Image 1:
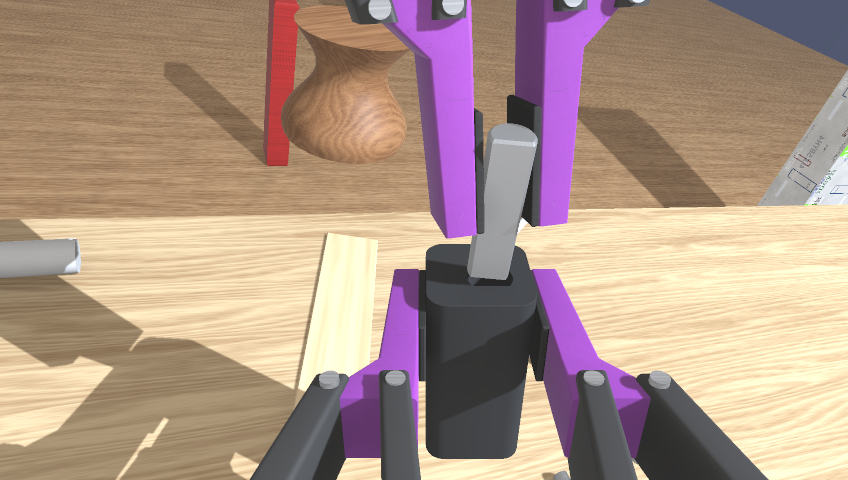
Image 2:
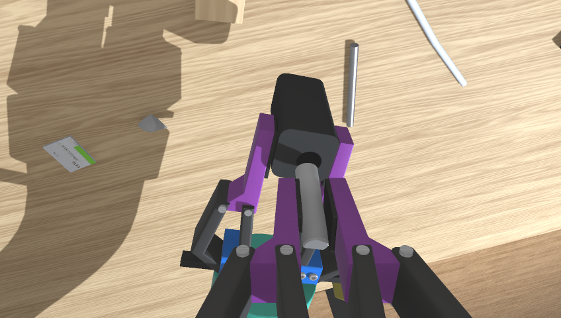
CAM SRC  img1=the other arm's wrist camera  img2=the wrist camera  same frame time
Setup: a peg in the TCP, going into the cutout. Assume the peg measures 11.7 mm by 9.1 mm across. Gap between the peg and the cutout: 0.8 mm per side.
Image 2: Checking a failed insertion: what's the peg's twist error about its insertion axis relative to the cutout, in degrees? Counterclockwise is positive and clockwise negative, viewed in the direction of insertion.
-4°
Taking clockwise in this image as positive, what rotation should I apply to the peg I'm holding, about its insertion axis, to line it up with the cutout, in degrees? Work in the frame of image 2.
-4°
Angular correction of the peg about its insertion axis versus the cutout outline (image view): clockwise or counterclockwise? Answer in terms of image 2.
counterclockwise
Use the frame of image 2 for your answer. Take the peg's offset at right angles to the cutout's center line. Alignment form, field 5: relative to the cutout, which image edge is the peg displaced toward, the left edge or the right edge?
Left edge
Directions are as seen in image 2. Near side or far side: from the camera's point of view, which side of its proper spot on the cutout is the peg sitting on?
Far side
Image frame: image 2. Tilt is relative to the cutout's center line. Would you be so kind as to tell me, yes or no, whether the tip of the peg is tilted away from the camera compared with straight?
No
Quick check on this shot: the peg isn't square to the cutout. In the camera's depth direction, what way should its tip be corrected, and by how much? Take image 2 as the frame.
Away from the camera, 10°
